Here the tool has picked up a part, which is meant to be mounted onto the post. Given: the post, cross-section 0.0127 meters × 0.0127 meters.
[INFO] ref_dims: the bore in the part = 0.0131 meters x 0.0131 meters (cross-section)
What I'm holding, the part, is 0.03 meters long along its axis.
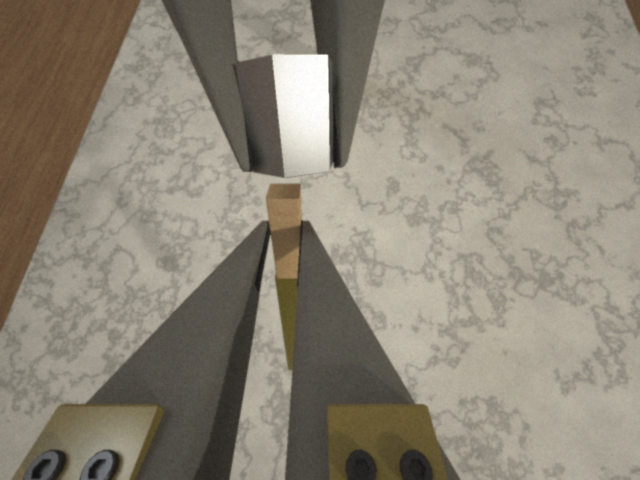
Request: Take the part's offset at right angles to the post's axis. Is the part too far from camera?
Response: No

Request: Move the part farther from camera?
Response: Yes

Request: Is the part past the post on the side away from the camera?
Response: No

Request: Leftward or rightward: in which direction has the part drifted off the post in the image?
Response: Rightward

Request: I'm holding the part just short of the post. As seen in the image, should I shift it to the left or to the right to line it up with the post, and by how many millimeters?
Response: To the left, 4.7 mm

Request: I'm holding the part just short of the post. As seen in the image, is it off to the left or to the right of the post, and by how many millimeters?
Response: To the right, 4.7 mm

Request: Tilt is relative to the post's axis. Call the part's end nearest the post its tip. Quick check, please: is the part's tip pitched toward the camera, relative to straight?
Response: Yes

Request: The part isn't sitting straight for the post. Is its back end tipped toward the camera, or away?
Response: Away

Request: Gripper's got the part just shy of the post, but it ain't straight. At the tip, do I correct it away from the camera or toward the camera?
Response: Away
